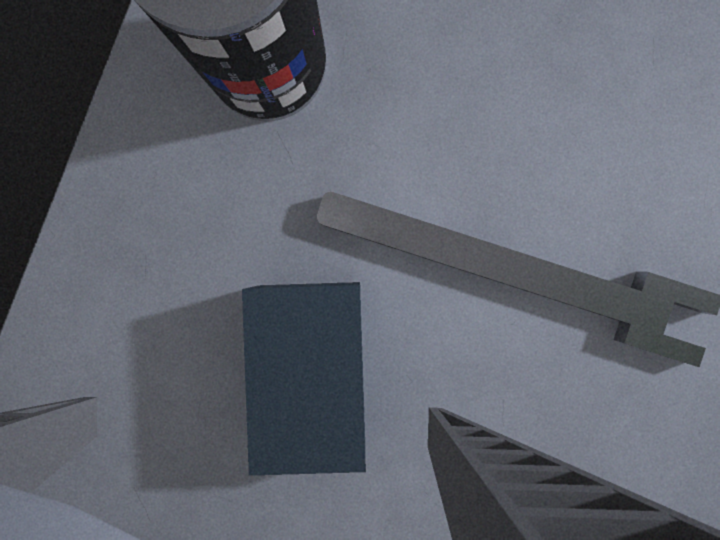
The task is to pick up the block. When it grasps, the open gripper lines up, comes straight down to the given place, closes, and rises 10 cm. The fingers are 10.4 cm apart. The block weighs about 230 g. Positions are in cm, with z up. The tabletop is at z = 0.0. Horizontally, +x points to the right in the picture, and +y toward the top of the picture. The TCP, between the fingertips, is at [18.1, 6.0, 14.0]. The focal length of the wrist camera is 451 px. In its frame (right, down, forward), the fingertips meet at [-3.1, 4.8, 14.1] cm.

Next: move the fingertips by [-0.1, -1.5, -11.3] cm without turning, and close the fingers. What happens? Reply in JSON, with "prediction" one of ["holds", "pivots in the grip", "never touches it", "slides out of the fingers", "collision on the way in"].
{"prediction": "holds"}

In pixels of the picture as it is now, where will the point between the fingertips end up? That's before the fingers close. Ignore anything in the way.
[305, 378]

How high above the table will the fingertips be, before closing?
2.8 cm

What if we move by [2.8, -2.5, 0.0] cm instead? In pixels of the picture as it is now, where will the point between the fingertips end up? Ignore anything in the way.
[351, 502]

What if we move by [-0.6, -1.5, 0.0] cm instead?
[241, 468]

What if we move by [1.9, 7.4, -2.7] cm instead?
[328, 197]

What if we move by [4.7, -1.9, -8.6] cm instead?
[394, 399]
